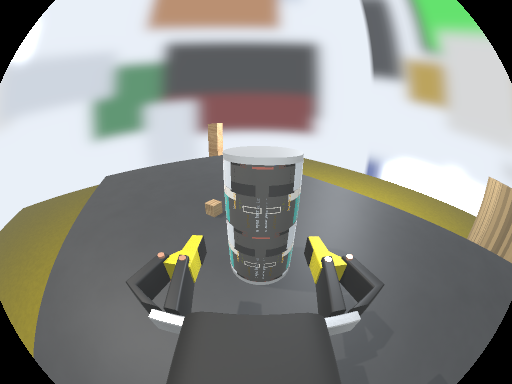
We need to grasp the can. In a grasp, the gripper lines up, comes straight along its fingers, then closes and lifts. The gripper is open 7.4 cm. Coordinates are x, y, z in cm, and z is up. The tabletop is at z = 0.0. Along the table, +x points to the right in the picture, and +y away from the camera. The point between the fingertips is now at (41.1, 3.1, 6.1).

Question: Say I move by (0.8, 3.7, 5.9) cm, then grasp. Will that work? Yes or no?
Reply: Yes

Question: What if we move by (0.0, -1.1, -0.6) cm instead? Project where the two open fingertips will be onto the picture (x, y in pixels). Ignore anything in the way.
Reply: (203, 260) and (307, 261)

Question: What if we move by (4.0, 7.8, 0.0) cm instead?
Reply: (258, 200) and (321, 201)

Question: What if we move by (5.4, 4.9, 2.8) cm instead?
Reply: (275, 186) and (348, 187)

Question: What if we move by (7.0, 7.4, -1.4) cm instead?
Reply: (284, 214) and (342, 213)

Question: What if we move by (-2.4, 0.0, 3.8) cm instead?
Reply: (165, 196) and (277, 197)

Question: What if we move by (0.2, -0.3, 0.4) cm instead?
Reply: (205, 243) and (309, 243)

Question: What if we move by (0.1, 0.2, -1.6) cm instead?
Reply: (209, 257) and (302, 258)

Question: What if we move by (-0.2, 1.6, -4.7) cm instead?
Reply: (215, 271) and (291, 272)
